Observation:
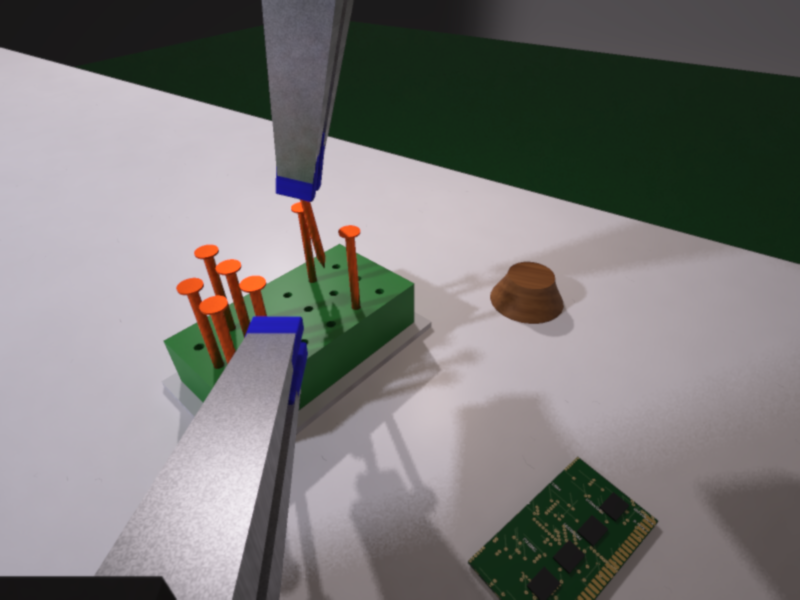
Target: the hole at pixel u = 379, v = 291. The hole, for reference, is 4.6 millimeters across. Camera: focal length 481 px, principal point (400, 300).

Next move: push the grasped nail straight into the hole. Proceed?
Not yet. Tilt the grasped nail's upper end 7° to the right, pivoting on its lower end. Shift the grasped nail 25.9 mm to the right and 7.4 mm toward the viewer. Then push it straight in.
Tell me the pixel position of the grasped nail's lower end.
(324, 267)
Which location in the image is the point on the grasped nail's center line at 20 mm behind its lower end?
(314, 232)
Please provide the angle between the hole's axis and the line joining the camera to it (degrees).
52°
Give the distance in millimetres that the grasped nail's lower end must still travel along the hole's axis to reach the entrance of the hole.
11.8 mm
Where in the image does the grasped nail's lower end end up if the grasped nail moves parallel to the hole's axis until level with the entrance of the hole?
(326, 287)
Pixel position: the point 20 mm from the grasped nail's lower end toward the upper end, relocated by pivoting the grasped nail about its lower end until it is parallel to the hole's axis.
(319, 232)
